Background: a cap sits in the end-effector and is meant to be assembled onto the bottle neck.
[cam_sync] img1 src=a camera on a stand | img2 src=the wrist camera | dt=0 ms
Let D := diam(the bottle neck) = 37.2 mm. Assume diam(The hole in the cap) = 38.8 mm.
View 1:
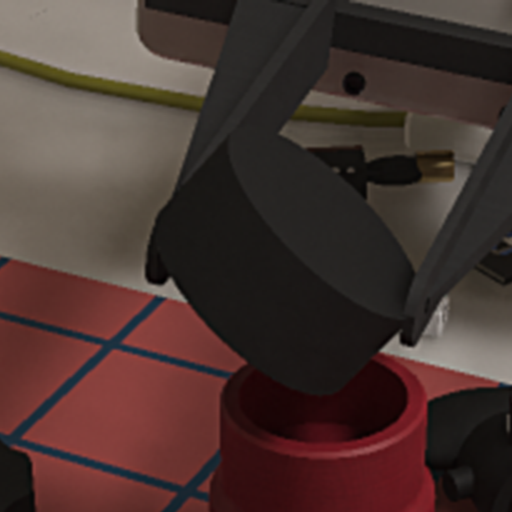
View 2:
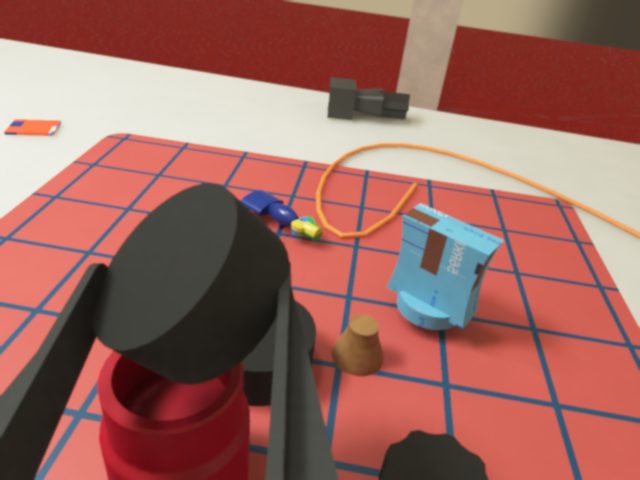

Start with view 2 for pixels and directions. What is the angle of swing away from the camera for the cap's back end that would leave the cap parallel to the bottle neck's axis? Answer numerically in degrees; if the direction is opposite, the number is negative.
6

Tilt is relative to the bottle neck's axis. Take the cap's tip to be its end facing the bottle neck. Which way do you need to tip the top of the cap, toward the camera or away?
away

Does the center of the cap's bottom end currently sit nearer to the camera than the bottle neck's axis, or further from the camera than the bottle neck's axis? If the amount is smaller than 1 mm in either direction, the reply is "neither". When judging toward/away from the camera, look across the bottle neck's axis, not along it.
further

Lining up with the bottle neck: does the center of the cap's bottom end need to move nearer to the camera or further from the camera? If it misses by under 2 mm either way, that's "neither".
nearer

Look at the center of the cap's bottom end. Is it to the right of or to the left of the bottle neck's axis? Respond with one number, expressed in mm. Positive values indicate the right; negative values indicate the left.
12.5

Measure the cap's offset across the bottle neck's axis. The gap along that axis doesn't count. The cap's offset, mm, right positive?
12.5 mm

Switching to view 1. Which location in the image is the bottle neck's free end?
[323, 396]

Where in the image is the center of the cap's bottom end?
[251, 299]

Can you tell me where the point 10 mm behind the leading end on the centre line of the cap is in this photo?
[289, 260]

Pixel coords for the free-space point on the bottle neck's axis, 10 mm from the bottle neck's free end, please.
[323, 348]

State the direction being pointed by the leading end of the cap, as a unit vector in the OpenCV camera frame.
[-0.62, 0.59, 0.51]

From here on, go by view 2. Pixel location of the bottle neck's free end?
[172, 370]

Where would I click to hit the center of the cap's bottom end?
[219, 300]

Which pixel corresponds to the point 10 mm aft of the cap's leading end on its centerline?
[191, 280]

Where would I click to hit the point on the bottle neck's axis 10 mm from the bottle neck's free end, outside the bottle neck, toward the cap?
[170, 344]

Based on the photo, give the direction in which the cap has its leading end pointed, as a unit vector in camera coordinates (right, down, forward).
[0.55, 0.54, 0.64]

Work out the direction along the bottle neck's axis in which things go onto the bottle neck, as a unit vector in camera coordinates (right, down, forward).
[-0.09, 0.82, 0.57]

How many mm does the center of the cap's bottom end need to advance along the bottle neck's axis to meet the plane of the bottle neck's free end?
20.9 mm

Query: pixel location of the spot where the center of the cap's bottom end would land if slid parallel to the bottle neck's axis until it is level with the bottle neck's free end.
[219, 358]

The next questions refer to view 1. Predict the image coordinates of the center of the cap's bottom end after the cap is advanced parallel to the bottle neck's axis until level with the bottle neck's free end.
[251, 401]

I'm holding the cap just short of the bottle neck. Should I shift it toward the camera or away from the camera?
I should shift it away from the camera.

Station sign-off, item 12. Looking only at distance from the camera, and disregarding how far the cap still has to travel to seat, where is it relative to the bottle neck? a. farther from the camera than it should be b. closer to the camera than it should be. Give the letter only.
b
